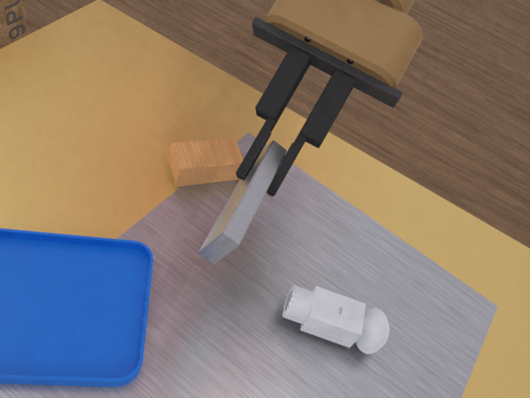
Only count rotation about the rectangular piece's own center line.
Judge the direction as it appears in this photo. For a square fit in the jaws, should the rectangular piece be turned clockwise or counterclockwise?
counterclockwise

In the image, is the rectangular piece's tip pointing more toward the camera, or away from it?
toward

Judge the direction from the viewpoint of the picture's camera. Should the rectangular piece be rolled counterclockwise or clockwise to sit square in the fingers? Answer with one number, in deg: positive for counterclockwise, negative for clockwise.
19
